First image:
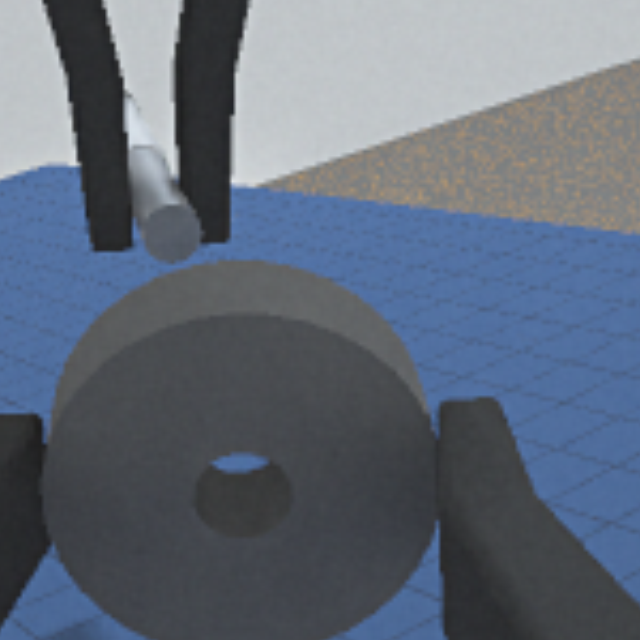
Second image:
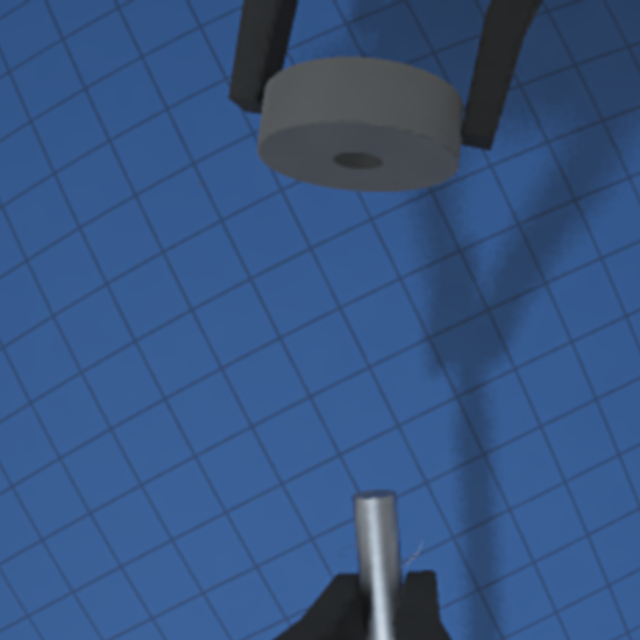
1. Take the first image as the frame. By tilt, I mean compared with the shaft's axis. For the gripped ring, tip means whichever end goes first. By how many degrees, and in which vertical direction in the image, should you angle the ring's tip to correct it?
9.2° down
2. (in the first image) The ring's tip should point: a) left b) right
a
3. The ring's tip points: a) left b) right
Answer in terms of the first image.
b
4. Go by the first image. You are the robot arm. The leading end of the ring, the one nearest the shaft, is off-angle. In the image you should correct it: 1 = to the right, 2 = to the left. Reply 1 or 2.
2
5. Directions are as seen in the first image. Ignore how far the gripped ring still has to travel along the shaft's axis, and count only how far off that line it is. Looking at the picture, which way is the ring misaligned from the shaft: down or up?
Down
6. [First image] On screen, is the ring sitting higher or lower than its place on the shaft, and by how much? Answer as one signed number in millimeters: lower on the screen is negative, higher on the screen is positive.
-6.6 mm
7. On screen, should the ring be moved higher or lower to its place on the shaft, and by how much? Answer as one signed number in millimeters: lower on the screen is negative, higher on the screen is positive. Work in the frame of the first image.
+6.6 mm
